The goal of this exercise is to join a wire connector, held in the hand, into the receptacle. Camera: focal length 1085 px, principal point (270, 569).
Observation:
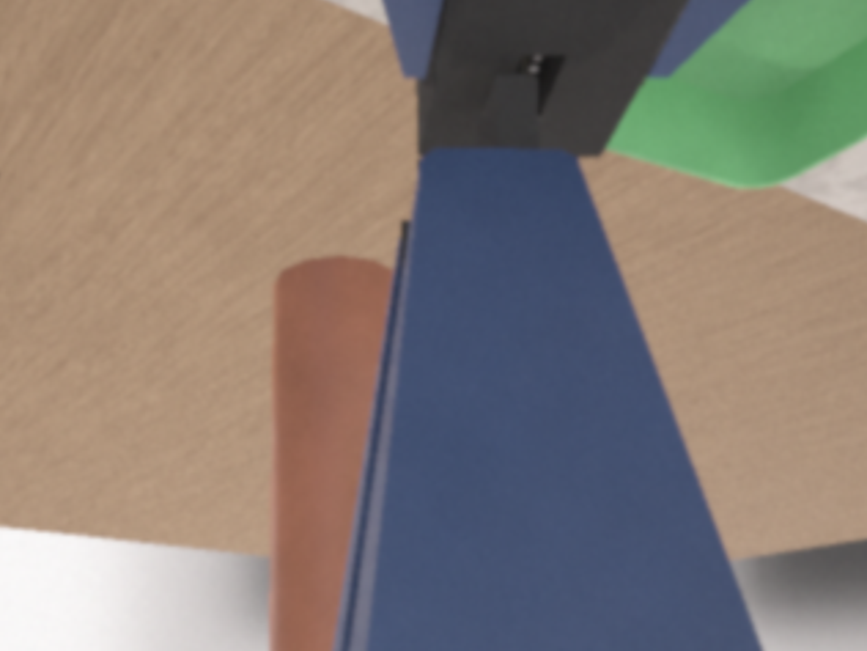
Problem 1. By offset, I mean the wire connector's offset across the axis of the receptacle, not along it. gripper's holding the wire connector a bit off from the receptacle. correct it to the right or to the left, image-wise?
to the right
